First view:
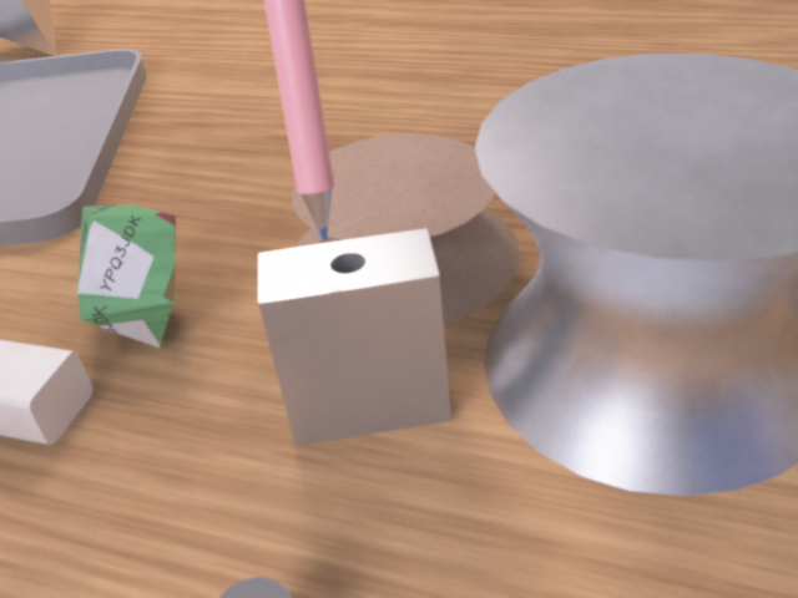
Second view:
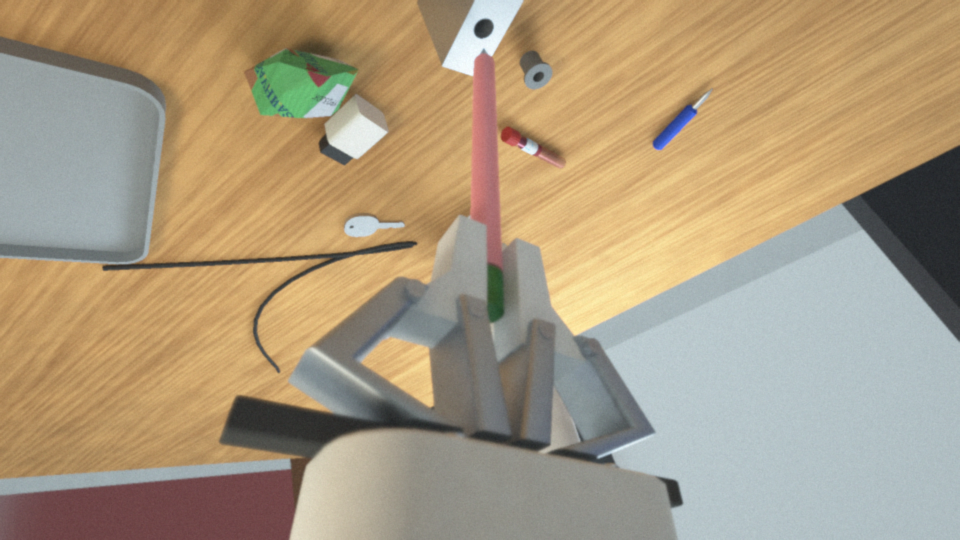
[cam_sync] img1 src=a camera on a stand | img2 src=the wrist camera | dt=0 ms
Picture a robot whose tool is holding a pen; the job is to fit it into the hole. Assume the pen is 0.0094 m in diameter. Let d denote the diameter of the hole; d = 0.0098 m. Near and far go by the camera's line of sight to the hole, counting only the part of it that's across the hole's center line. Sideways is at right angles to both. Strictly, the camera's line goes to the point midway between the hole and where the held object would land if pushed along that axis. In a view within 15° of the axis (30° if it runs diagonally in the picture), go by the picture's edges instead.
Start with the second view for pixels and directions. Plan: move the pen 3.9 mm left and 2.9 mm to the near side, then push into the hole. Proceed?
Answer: Not yet. That move goes the wrong way. Tilt the pen's rear end 11° right and 16° to the far side, pivoting on its leading end. Move the pen 3.9 mm right and 2.9 mm to the near side. Then push it straight in.
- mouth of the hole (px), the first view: (347, 263)
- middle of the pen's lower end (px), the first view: (324, 239)
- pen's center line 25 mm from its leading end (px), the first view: (308, 142)
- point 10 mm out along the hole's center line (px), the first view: (342, 231)
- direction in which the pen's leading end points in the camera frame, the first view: [0.13, 0.93, 0.34]
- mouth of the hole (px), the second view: (483, 28)
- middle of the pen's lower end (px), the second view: (483, 49)
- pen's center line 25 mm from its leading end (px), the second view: (484, 77)
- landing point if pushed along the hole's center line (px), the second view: (478, 38)
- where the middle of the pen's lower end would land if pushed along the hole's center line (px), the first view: (329, 265)
